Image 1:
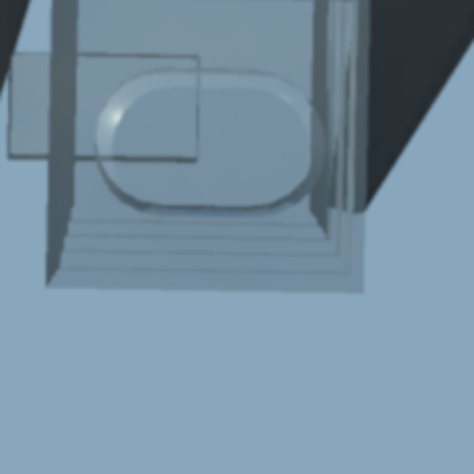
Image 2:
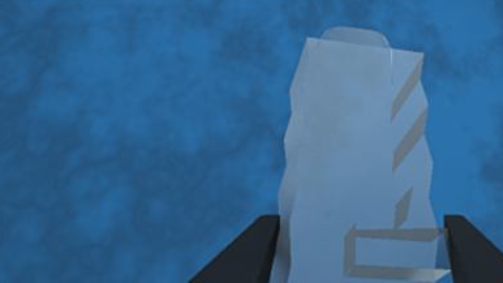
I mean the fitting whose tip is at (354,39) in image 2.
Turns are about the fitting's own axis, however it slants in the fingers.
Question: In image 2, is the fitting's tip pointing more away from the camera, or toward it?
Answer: away
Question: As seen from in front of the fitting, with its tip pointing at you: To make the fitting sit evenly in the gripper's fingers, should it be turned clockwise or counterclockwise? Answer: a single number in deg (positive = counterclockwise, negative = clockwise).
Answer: -14
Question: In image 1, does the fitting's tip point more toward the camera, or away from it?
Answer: toward
